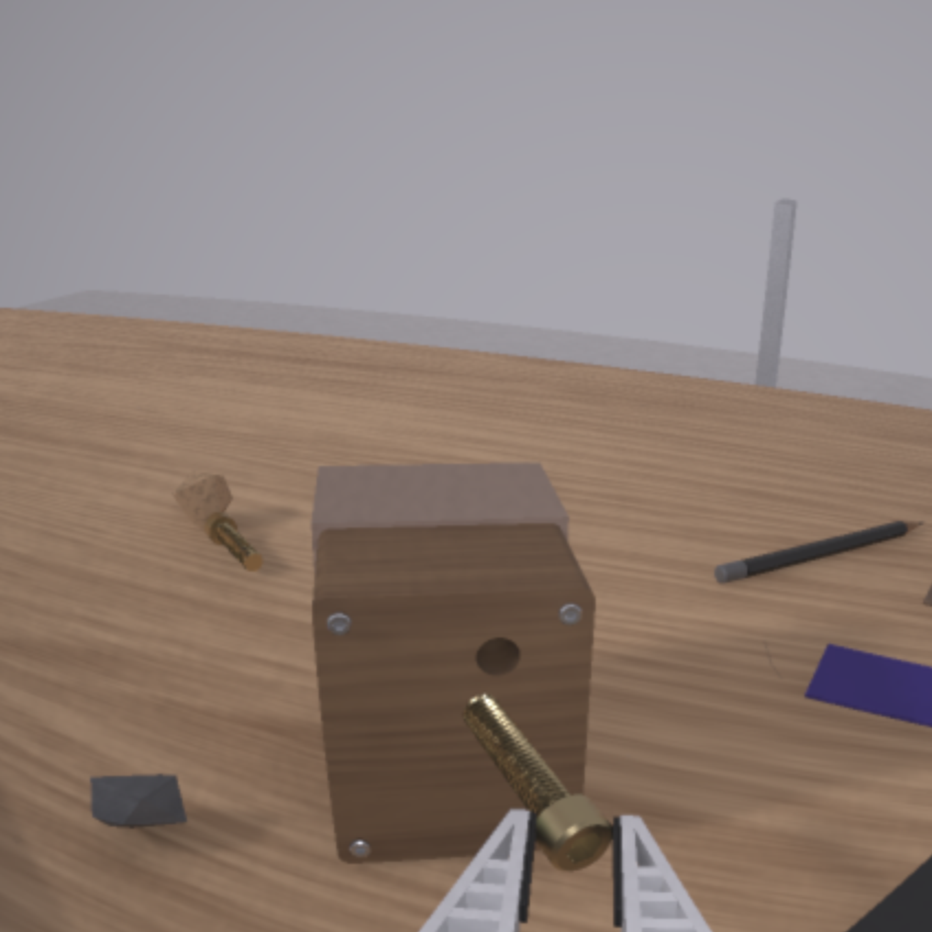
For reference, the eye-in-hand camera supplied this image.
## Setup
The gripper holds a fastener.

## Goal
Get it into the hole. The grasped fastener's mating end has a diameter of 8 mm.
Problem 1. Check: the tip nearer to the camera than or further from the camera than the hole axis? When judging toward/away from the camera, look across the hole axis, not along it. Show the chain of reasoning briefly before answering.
Tip at (480, 709), hole at (498, 657)
Gap along the axis ≈ 11.9 mm
Pushed straight in, it lands at (472, 678)
Its miss has a component of 14.8 px further from the camera
Scale that way ≈ 4.03 px/mm
Offset = 14.8 / 4.03 = 3.7 mm
Answer: Further
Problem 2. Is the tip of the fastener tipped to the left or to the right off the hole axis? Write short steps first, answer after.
Tip at (480, 709)
30 mm back along its center line: (551, 805)
If it were straight, that would be at (502, 804)
The difference has a component of 46.9 px to the right
At about 5.67 px/mm, that's 46.9 / 5.67 = 8.3 mm
Its rear end leans asin(8.3 / 30) = 16° that way, so its tip points to the left
Answer: Left
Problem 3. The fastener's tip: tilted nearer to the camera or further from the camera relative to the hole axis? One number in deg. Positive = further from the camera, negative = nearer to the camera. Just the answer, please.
-9
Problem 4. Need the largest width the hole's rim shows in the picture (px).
45 px
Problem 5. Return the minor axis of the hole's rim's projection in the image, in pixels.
38 px
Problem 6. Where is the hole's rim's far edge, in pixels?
(502, 675)
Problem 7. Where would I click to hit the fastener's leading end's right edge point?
(496, 701)
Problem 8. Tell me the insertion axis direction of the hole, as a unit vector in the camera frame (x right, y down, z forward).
[-0.28, -0.34, 0.90]
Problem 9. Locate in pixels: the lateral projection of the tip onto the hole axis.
(506, 687)
